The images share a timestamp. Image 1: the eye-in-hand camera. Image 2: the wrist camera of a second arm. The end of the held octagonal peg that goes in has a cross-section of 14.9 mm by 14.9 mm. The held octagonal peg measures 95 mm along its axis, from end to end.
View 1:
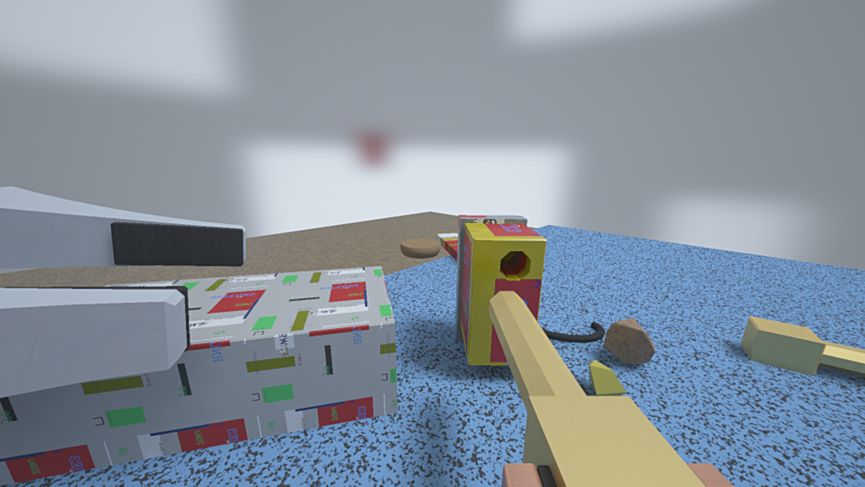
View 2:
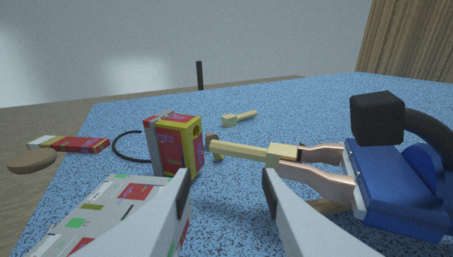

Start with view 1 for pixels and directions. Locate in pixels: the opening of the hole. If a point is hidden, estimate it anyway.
[515, 265]
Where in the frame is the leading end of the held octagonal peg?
[505, 306]
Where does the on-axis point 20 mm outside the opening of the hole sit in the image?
[526, 280]
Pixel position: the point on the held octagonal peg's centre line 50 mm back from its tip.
[546, 385]
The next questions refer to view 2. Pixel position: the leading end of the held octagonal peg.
[211, 146]
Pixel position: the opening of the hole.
[196, 131]
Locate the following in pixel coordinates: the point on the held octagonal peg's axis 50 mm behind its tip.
[252, 153]
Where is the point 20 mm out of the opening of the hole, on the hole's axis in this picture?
[210, 133]
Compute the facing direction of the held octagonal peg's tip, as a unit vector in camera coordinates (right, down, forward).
[-0.93, -0.13, 0.33]
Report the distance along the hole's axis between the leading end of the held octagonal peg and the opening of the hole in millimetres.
26 mm
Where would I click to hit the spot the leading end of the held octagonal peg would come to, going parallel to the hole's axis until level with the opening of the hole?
[192, 142]
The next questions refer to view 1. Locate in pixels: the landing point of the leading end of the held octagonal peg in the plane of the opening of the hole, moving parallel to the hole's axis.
[494, 284]
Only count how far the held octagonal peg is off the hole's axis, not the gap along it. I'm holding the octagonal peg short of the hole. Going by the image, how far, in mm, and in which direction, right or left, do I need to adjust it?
11 mm, right
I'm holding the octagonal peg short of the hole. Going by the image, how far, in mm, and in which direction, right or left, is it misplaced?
11 mm, left
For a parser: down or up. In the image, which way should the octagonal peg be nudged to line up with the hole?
up
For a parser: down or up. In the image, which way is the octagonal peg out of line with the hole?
down
